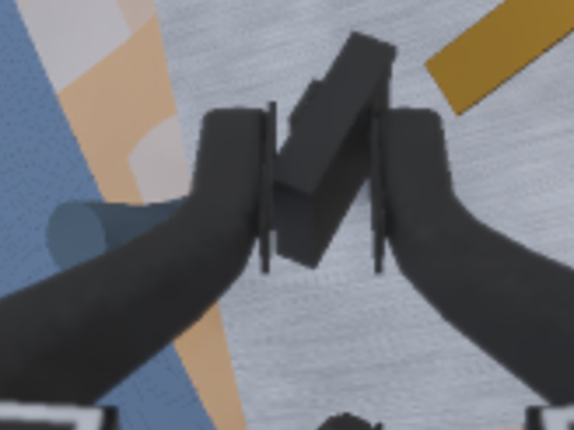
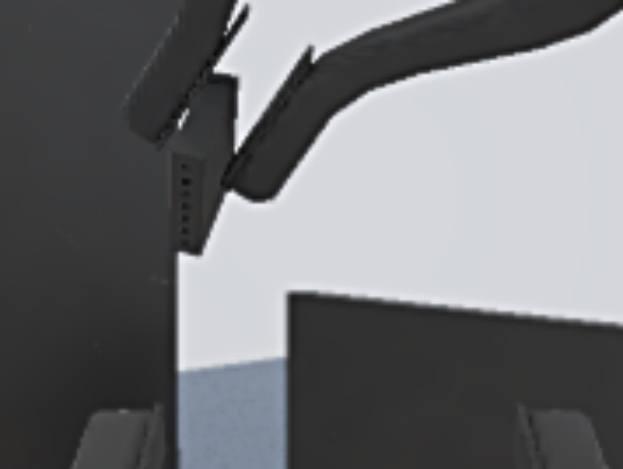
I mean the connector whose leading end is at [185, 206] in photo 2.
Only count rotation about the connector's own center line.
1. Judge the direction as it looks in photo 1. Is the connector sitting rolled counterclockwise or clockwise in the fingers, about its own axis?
clockwise
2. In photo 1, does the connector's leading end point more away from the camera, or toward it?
away
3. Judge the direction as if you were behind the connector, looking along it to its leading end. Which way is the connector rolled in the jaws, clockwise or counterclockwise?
clockwise
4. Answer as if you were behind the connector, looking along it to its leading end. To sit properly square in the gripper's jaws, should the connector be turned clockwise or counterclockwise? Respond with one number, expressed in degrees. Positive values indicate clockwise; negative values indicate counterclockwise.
-25.6
